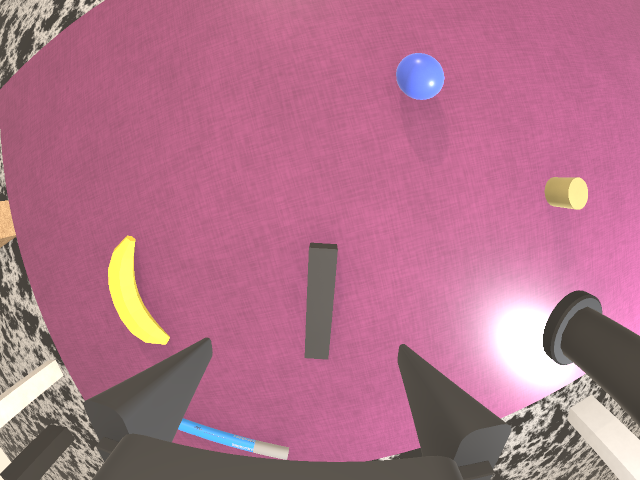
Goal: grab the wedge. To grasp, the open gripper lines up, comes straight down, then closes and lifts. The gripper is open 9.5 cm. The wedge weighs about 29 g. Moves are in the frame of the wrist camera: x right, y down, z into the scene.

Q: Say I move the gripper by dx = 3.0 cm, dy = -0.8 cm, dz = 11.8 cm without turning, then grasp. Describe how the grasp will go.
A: It's held firmly, and lifts cleanly.
